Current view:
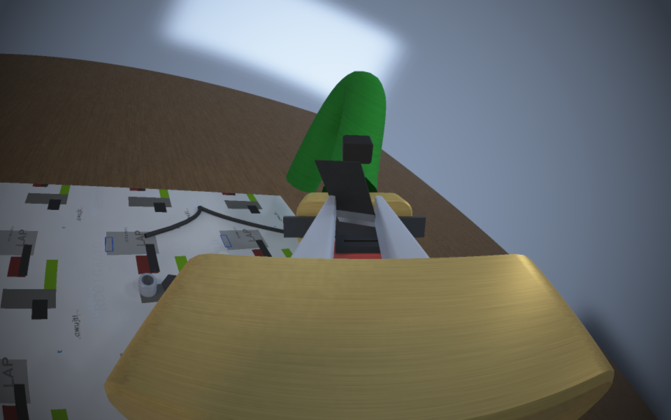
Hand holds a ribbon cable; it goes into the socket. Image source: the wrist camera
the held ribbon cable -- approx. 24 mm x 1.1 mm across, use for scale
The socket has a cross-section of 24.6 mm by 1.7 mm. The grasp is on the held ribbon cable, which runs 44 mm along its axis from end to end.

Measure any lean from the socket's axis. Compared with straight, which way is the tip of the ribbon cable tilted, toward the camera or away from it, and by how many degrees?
Away from the camera, 15.4°
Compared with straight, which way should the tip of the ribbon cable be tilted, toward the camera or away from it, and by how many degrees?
Toward the camera, 15.4°
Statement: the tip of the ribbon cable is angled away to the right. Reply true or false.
true
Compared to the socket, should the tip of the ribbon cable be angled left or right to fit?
Left.
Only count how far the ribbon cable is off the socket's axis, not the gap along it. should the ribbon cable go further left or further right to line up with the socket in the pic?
further right
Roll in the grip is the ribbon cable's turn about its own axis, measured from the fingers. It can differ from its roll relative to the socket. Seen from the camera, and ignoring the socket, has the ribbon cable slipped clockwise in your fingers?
Yes
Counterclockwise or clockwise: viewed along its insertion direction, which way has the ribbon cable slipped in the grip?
It has slipped clockwise in the grip.
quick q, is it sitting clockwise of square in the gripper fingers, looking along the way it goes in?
yes
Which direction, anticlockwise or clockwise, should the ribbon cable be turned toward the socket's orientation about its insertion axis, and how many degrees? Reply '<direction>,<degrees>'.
anticlockwise,25.4
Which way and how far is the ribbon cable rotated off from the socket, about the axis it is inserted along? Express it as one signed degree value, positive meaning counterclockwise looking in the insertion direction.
-25.4°
